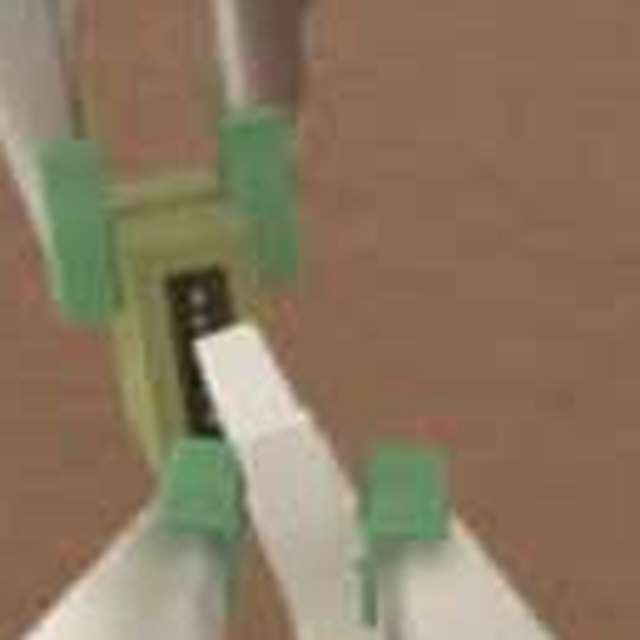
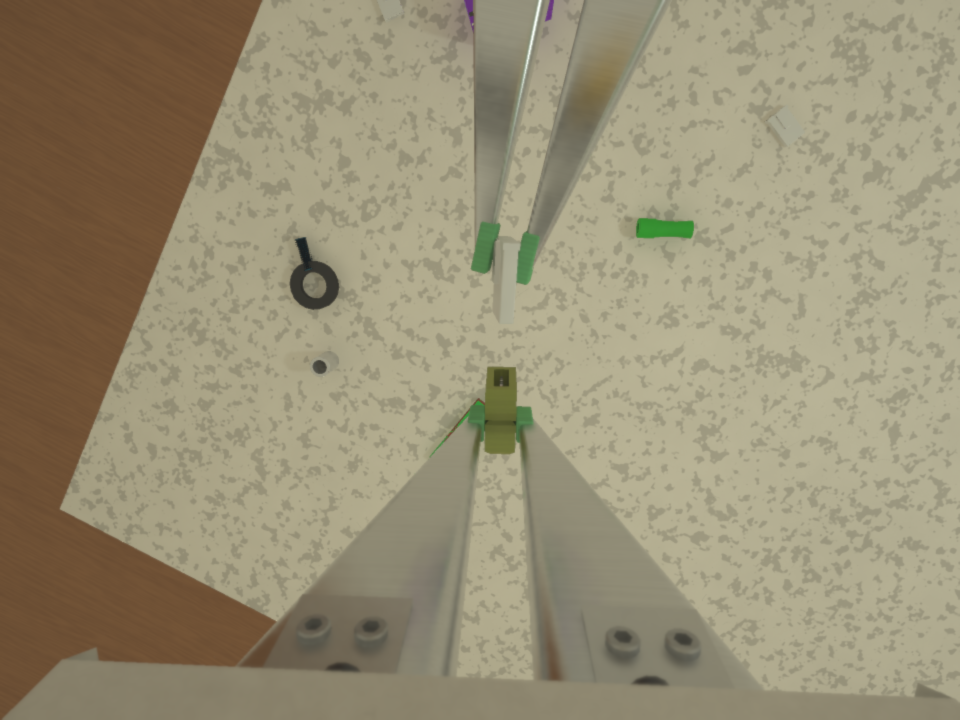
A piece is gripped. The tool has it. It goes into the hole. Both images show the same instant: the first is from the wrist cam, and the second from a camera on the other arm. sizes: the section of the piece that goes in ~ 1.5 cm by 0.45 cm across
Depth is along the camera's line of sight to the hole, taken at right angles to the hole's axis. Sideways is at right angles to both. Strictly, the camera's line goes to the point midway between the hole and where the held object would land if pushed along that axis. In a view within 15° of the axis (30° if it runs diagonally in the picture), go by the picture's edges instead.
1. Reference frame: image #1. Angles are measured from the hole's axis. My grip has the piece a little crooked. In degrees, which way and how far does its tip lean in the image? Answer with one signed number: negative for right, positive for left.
-2°

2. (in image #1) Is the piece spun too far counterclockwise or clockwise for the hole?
Counterclockwise

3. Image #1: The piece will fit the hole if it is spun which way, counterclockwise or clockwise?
clockwise

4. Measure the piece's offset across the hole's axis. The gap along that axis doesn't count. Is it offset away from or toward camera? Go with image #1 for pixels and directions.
Toward

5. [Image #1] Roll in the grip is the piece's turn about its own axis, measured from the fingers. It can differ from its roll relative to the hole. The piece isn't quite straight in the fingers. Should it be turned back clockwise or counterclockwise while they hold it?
It should be turned back clockwise, 19 degrees.
